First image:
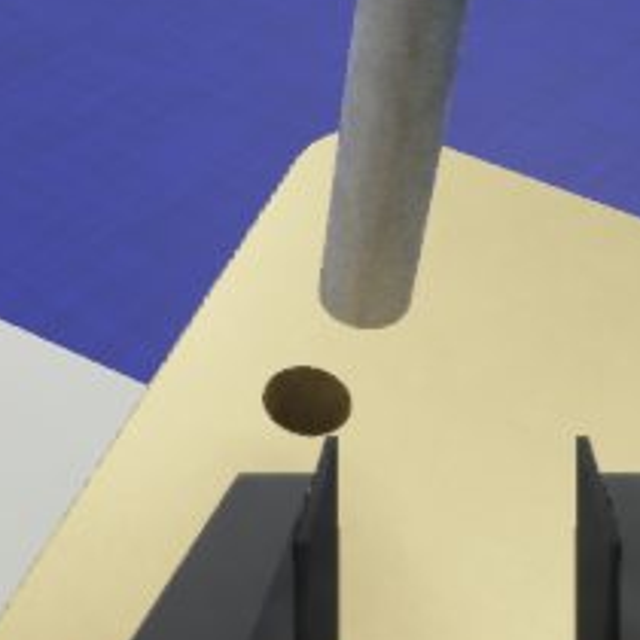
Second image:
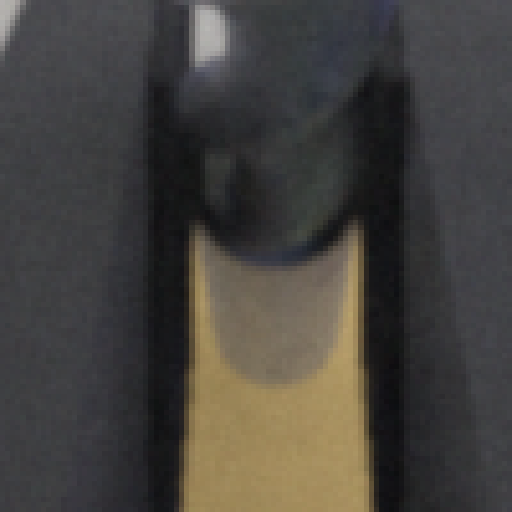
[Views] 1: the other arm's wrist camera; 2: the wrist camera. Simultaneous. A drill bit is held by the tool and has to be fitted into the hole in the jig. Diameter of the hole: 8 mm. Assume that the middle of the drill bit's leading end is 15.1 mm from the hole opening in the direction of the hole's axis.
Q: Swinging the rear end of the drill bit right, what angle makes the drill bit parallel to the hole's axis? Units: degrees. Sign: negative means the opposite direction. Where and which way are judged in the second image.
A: +3

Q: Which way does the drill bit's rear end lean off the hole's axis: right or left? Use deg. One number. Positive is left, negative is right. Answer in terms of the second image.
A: +3

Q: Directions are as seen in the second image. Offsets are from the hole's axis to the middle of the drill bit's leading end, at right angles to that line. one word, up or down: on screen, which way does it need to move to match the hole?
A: up

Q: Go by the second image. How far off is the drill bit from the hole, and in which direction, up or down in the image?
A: 3 mm down

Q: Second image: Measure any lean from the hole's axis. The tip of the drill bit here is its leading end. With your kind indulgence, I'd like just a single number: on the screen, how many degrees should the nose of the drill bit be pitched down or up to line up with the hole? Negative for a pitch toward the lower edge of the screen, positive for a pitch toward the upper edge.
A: +3°

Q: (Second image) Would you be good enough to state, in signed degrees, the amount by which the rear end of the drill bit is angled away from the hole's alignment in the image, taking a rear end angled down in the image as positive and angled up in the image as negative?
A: -3°

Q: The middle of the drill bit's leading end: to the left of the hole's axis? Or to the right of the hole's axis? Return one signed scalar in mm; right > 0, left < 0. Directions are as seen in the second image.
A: 0
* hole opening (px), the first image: (307, 400)
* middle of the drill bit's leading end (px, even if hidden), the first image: (363, 300)
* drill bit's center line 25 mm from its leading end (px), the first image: (405, 51)
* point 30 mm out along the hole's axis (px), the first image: (369, 141)
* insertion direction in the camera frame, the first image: [-0.22, 0.74, 0.63]
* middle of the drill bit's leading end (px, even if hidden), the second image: (276, 319)
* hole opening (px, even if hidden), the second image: (268, 294)
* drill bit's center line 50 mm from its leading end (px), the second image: (275, 131)
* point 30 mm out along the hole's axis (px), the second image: (293, 234)
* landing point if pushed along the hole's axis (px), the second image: (265, 342)
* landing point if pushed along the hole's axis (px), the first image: (332, 419)
